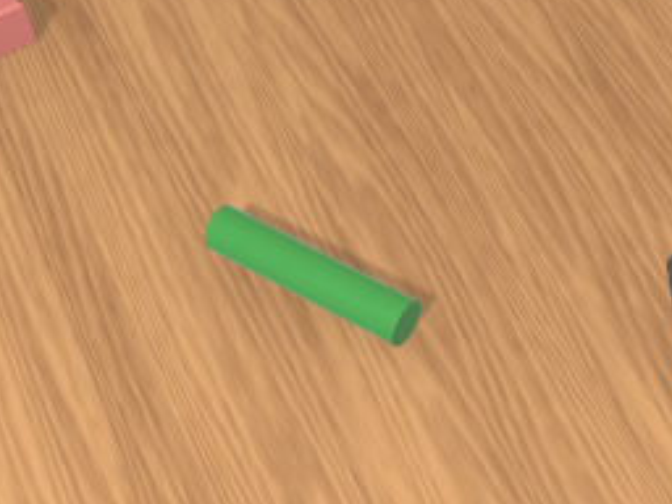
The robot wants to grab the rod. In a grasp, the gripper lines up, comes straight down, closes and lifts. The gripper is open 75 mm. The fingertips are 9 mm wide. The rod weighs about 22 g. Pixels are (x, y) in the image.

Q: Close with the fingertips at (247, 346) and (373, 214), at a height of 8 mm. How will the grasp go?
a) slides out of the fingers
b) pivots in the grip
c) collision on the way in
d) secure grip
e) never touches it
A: d
